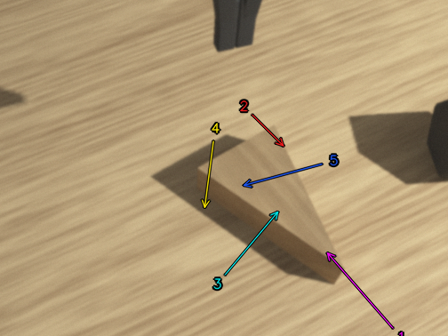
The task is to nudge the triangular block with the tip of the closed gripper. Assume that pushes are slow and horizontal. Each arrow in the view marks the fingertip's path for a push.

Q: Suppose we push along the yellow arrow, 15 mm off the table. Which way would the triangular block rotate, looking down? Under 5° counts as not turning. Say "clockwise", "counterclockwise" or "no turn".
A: counterclockwise
